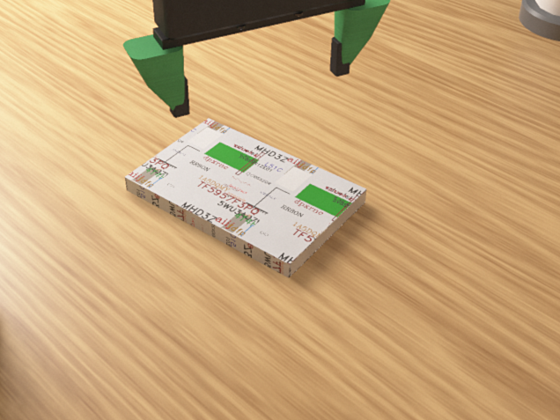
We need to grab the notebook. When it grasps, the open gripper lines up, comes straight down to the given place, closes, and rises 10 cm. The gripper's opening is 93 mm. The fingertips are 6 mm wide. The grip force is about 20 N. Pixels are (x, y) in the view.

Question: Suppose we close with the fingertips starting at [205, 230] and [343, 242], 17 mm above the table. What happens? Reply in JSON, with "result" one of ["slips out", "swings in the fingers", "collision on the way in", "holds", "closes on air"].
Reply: {"result": "closes on air"}
